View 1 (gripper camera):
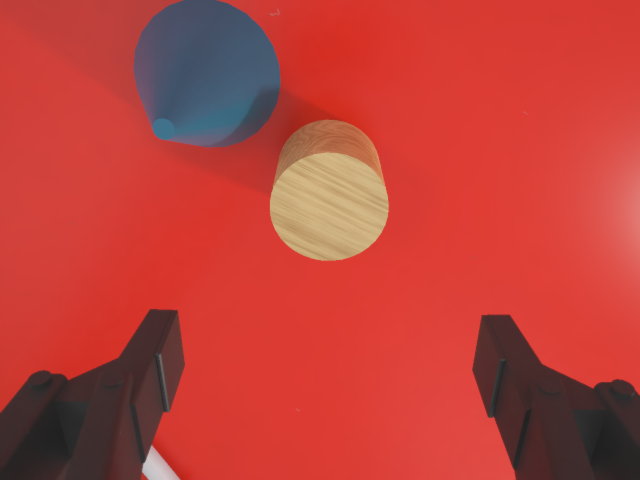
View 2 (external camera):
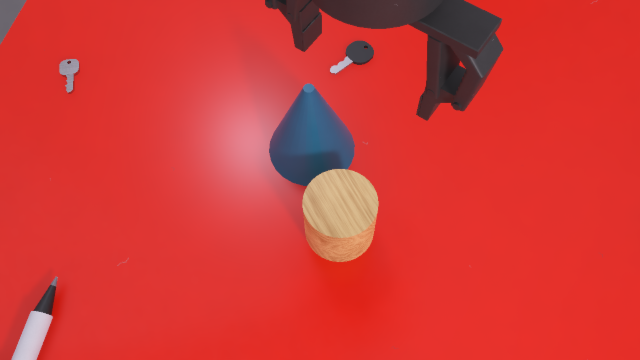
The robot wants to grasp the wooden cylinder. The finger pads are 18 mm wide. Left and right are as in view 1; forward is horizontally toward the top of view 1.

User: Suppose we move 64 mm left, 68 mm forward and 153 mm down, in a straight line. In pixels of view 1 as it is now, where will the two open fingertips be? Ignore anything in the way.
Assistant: (97, 0) and (271, 2)

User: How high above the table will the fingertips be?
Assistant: 36 mm

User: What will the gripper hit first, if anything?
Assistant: Nothing

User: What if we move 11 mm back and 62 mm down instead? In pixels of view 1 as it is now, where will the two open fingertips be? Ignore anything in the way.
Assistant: (223, 257) and (433, 260)

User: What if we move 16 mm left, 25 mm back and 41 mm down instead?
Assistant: (172, 322) and (394, 325)
